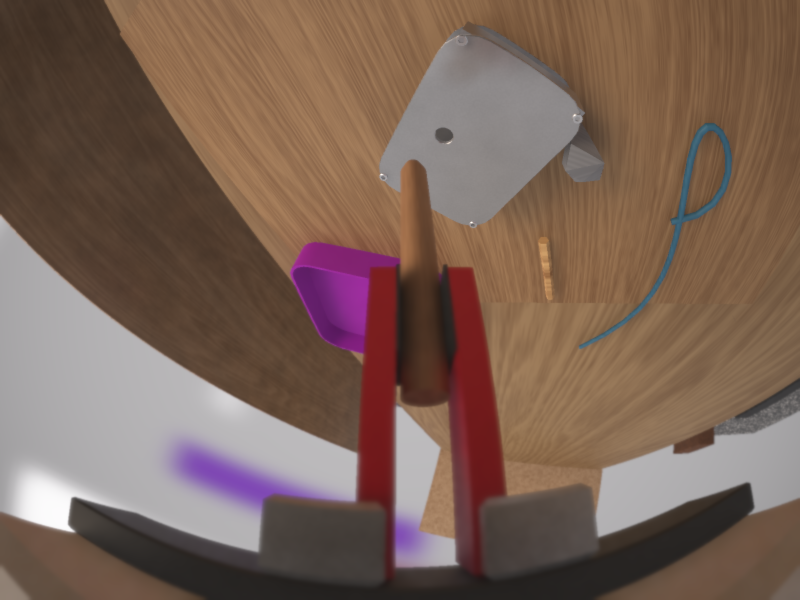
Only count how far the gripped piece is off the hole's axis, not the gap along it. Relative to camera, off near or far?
Near
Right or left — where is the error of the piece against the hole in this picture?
Left
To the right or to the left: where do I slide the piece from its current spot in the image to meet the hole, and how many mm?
To the right, 6.4 mm
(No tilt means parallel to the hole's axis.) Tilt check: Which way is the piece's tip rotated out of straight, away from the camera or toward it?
The tip is rotated 11.4° away from the camera.
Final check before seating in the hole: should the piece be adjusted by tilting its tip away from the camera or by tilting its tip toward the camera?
It should be adjusted by tilting its tip 11.4° toward the camera.
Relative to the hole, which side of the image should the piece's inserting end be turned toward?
Right
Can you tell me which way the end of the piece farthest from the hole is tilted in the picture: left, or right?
Right
